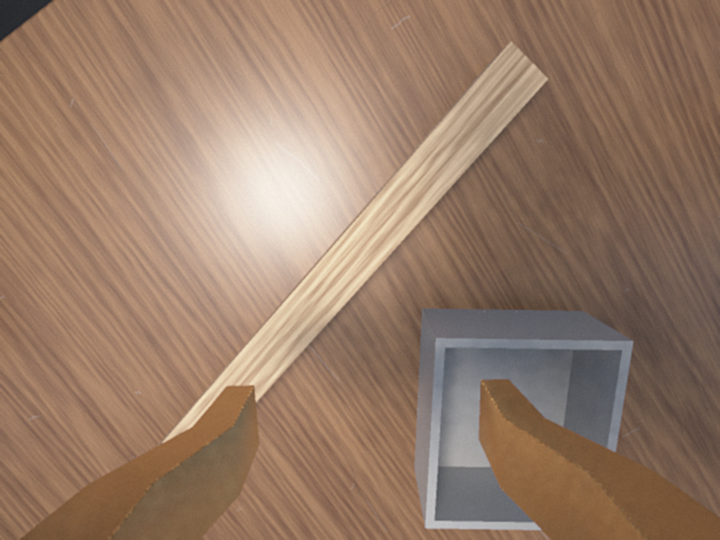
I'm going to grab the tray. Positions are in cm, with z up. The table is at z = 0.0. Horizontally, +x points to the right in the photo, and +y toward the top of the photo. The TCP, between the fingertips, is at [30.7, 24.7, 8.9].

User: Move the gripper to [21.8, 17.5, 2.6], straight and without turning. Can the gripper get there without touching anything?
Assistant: Yes

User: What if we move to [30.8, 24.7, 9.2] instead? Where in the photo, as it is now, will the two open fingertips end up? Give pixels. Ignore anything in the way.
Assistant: [257, 420] and [484, 415]

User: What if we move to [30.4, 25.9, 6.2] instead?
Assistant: [263, 346] and [450, 342]

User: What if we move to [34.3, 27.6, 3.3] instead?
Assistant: [368, 282] and [530, 278]

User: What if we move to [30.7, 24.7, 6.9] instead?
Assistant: [270, 387] and [464, 382]
